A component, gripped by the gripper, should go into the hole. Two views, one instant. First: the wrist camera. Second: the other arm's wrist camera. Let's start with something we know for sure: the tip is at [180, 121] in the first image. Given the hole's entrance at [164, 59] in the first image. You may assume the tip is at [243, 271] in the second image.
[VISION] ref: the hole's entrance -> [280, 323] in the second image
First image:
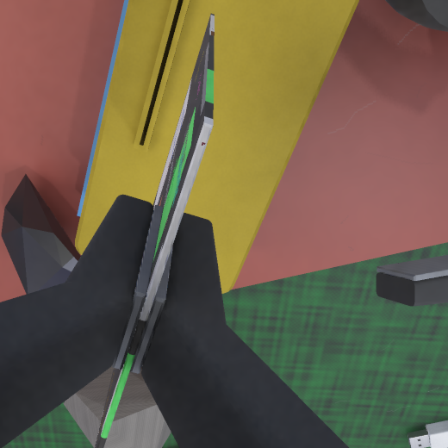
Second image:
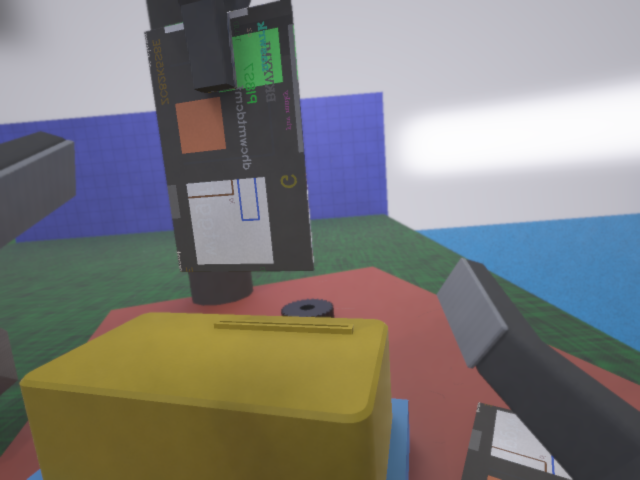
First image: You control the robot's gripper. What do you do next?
Move the component 0.55 cm to the left and 1.10 cm toward the top of the picture. Then slide it straight in.
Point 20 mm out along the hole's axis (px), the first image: [158, 74]
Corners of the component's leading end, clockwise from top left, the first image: [209, 19], [212, 20], [156, 205], [153, 204]
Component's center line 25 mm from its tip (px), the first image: [173, 155]
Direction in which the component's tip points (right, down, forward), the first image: [0.00, -0.53, 0.85]
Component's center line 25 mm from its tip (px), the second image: [235, 203]
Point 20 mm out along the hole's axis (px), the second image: [275, 274]
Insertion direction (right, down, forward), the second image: [0.08, 0.98, 0.17]
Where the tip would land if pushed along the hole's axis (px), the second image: [250, 332]
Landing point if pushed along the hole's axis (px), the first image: [184, 97]

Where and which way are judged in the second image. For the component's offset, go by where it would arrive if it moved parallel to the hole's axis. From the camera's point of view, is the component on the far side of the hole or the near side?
The near side
